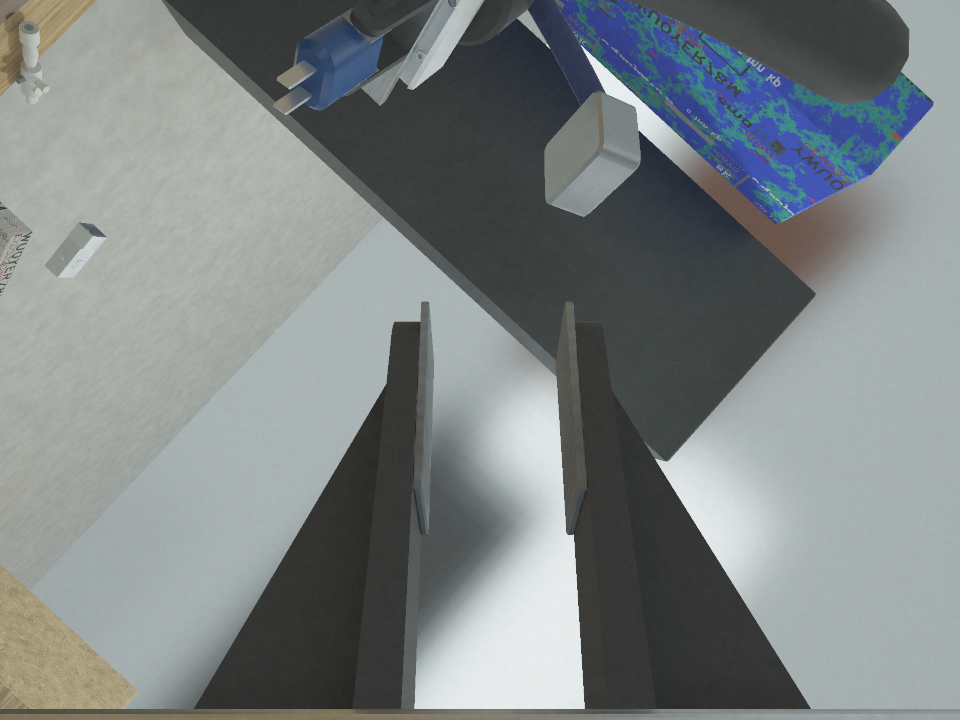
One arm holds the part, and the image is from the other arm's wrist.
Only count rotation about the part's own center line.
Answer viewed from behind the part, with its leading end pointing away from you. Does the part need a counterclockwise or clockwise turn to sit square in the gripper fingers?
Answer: counterclockwise
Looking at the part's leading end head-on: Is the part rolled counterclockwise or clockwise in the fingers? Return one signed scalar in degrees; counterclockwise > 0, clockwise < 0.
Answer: 12
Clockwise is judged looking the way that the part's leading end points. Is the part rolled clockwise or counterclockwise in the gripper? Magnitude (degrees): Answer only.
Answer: 12° clockwise
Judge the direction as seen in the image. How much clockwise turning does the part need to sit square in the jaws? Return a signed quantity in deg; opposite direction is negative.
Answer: 12
